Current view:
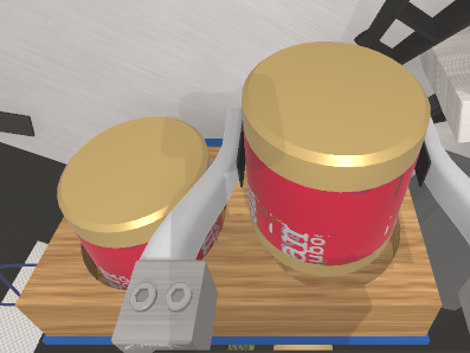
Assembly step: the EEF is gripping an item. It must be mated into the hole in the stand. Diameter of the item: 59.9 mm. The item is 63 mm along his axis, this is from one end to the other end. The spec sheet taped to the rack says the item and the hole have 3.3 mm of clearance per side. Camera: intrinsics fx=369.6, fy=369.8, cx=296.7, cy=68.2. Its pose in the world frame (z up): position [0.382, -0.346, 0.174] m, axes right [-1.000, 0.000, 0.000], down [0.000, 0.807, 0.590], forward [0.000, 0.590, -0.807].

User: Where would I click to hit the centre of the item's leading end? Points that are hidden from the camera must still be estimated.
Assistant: [321, 204]
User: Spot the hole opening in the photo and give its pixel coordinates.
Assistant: [330, 217]
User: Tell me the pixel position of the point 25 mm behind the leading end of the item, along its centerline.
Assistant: [326, 165]
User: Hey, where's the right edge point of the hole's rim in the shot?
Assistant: [400, 225]
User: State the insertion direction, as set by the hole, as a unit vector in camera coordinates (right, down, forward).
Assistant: [0.00, 0.81, 0.59]
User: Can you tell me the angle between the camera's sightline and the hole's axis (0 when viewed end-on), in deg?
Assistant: 32.3°
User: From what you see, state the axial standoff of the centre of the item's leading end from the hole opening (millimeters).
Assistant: 26.6 mm
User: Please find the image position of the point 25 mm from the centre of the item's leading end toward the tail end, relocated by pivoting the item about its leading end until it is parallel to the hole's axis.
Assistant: [323, 165]
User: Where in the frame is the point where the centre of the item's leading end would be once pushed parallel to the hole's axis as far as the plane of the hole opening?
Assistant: [319, 238]
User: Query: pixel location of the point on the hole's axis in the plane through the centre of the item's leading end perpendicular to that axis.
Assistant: [333, 182]
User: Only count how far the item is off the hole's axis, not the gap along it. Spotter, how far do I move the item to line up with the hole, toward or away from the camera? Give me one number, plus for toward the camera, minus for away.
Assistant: -11.4 mm
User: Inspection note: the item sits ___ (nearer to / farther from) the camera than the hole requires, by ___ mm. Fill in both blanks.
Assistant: Nearer to, 11.4 mm
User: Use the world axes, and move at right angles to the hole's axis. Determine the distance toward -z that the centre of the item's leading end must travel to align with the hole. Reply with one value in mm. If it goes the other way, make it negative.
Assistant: 10.7
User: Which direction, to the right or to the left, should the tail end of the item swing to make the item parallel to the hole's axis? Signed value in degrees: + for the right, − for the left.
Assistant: -1.9
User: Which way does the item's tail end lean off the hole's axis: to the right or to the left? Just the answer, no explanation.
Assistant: Right
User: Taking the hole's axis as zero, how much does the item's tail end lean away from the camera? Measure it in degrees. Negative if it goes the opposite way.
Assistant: 0.3
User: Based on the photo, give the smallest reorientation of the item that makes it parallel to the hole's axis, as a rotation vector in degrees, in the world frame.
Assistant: [0, 0, 2]
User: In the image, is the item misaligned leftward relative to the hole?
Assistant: Yes
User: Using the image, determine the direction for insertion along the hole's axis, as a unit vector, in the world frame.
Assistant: [0.00, 1.00, 0.00]
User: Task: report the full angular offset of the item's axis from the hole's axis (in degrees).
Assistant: 2.0°
